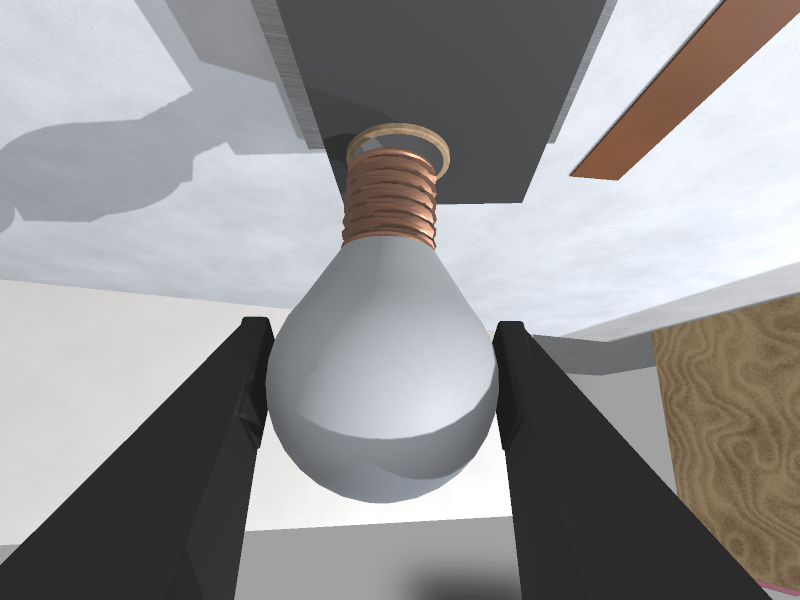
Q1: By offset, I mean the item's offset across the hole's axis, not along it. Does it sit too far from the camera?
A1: No.
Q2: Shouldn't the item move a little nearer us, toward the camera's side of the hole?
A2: No
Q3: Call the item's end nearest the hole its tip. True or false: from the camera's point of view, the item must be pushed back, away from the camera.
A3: True
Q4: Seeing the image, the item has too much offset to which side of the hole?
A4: The left
